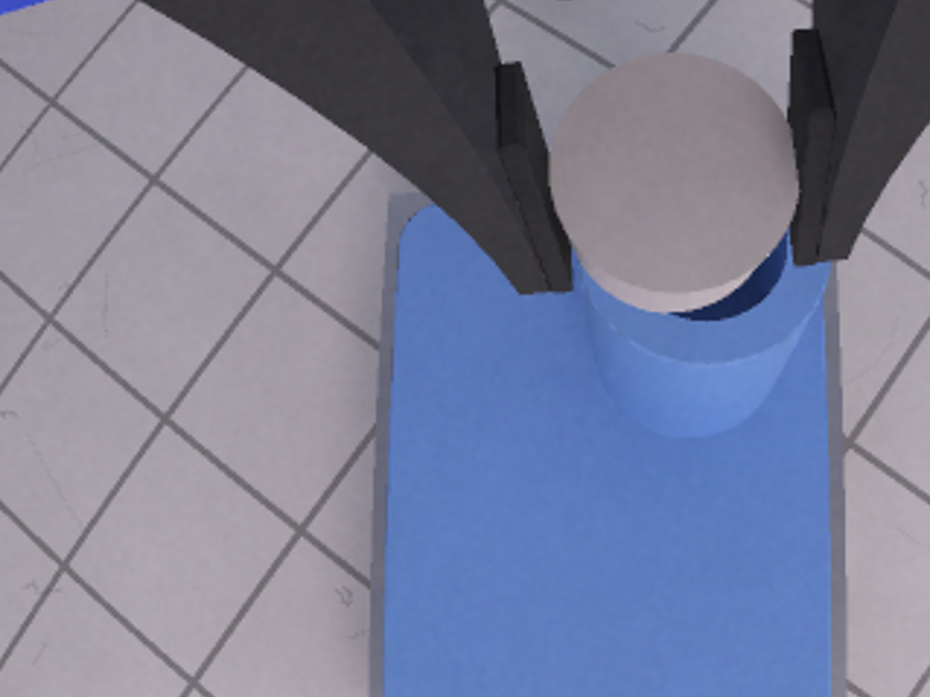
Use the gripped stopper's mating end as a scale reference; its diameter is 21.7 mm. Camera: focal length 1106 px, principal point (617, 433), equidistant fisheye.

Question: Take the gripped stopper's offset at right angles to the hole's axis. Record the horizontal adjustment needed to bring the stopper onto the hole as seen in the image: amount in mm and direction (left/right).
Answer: 5 mm right
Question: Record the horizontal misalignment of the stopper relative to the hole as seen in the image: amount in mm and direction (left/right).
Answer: 5 mm left
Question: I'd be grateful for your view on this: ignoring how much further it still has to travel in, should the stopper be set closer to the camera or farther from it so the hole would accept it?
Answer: farther
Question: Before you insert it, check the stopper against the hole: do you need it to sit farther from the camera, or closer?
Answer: Farther
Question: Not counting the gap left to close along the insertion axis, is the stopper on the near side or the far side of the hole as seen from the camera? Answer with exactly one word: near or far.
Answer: near
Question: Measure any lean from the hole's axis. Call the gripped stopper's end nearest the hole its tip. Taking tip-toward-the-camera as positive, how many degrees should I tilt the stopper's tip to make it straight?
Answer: 7 degrees
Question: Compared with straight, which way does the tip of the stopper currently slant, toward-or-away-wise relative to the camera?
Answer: Away from the camera
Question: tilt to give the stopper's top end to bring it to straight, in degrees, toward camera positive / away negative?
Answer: -7°
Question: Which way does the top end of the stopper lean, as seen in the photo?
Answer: Right
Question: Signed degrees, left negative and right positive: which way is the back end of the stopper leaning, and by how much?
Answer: +2°
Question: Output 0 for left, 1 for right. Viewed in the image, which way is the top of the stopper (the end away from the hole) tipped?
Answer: 1
